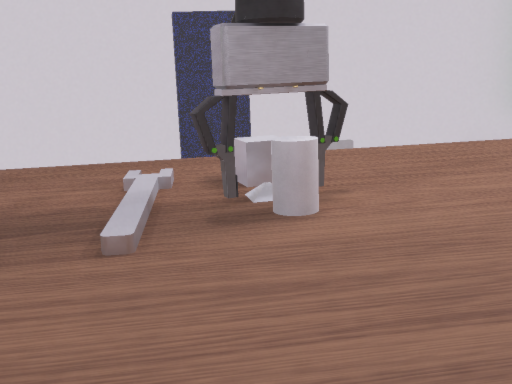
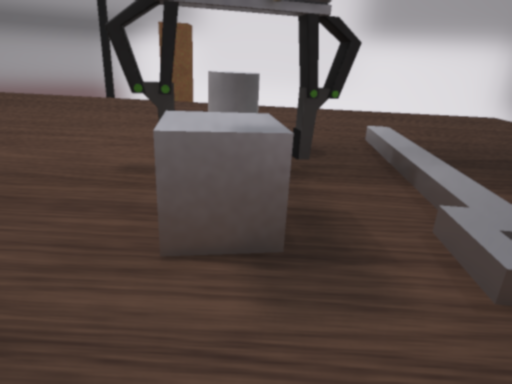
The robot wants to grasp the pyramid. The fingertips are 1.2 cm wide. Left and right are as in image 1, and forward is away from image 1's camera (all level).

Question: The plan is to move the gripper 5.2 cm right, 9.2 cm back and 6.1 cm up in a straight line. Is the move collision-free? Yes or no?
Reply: Yes
